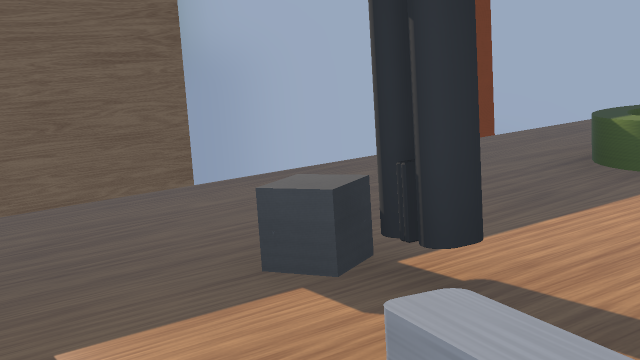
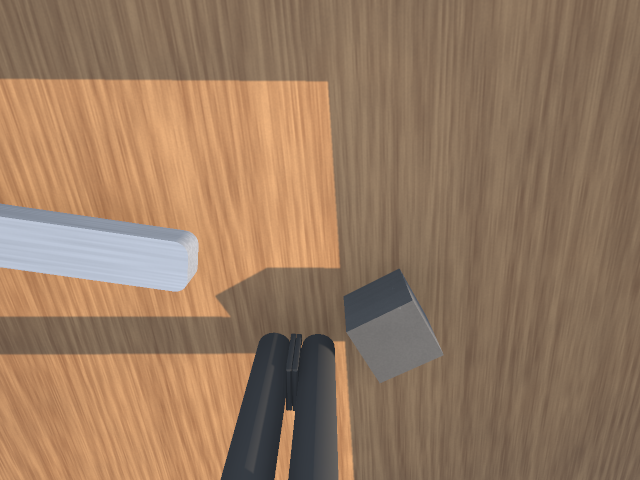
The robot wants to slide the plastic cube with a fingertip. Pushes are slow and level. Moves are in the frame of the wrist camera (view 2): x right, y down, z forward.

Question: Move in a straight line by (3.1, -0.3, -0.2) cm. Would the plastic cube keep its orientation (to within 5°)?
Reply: No.
